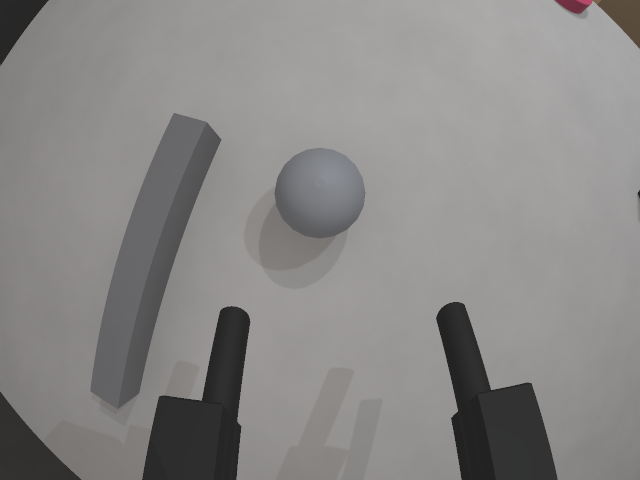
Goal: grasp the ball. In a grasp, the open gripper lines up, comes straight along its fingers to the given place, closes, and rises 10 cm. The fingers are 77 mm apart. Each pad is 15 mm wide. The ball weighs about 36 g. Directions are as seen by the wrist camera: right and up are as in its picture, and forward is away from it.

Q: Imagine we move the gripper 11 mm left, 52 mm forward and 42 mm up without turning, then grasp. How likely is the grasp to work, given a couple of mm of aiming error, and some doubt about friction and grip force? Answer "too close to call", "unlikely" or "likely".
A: too close to call

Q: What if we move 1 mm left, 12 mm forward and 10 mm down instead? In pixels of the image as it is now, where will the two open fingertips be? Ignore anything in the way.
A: (254, 332) and (424, 328)

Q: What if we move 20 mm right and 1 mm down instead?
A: (299, 320) and (479, 312)

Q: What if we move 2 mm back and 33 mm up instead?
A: (247, 235) and (441, 233)

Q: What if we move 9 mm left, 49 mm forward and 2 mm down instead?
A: (252, 299) and (390, 297)

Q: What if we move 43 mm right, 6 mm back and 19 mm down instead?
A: (356, 365) and (522, 347)

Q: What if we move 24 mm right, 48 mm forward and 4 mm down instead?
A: (311, 303) and (445, 298)
